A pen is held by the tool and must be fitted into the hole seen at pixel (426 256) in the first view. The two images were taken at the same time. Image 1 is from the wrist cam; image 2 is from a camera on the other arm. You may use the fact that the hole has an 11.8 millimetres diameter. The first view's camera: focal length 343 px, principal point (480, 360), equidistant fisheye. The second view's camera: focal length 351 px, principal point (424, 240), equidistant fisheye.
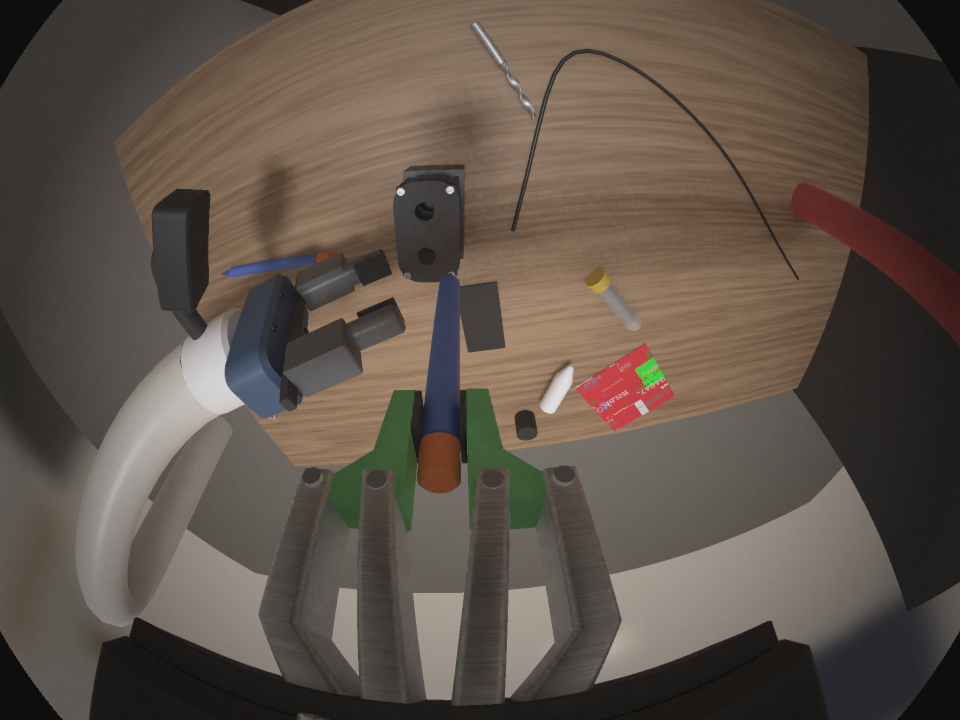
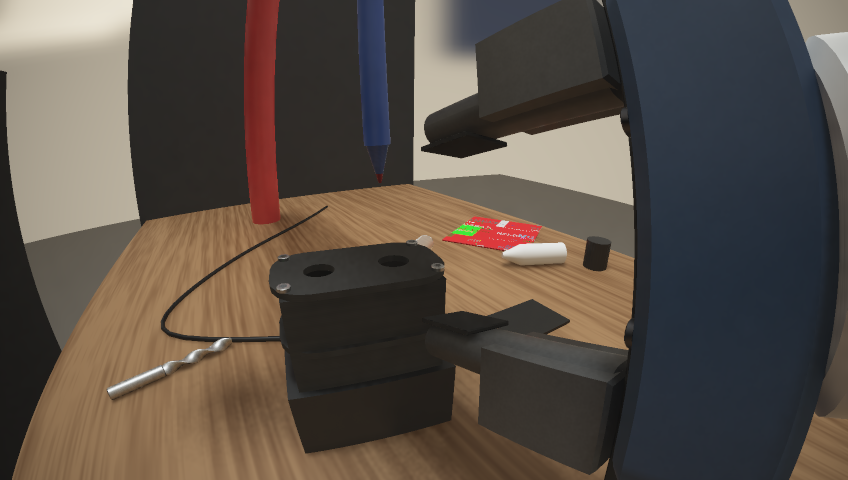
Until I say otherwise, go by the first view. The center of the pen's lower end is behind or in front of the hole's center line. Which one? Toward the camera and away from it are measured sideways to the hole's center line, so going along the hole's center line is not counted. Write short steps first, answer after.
The first view: leading end at (450, 273), hole at (426, 256)
The second view: leading end at (380, 182), hole at (393, 260)
Let g be the gap along the axis, d the offset away from the first view's camera, and s the offset to the right in the first view
s ≈ 15.6 mm
In the first view it looks 5.3 mm out along the axis: 0.38 g + 0.92 d - 0.09 s = 5.3
In the second view it looks 31.2 mm out along the axis: 0.93 g + 0.02 d + 0.38 s = 31.2
Solving: g = 27.3 mm, d = -4.0 mm
Final answer: In front
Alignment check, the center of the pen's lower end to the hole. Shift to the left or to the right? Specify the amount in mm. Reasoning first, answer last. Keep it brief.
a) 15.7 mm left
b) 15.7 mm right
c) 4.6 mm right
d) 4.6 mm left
Leading end at (450, 273), hole at (426, 256)
Gap along the axis ≈ 27.4 mm
Pushed straight in, it lands at (452, 255)
Its miss has a component of 25.4 px to the right
Scale that way ≈ 1.62 px/mm
Offset = 25.4 / 1.62 = 15.7 mm
Final answer: a
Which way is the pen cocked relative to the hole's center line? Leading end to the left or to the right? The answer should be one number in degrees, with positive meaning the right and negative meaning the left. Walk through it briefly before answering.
Leading end at (450, 273)
50 mm back along its center line: (447, 317)
If it were straight, that would be at (444, 322)
The difference has a component of 1.5 px to the right
At about 2.39 px/mm, that's 1.5 / 2.39 = 0.6 mm
Its back end leans asin(0.6 / 50) = 1° that way, so its leading end points to the left
Final answer: -1
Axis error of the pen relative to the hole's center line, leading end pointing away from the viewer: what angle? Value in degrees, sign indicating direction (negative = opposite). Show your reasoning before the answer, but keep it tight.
Leading end at (450, 273)
50 mm back along its center line: (447, 317)
If it were straight, that would be at (444, 322)
The difference has a component of 5.7 px toward the viewer
At about 2.02 px/mm, that's 5.7 / 2.02 = 2.8 mm
Its back end leans asin(2.8 / 50) = 3° that way, so its leading end points away from the viewer
Final answer: 3
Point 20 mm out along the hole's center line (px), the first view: (422, 269)
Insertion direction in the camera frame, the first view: [-0.02, -0.63, 0.78]
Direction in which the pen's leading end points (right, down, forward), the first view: [-0.05, -0.59, 0.81]
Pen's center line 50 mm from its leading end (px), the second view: (372, 58)
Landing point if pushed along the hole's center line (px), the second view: (381, 247)
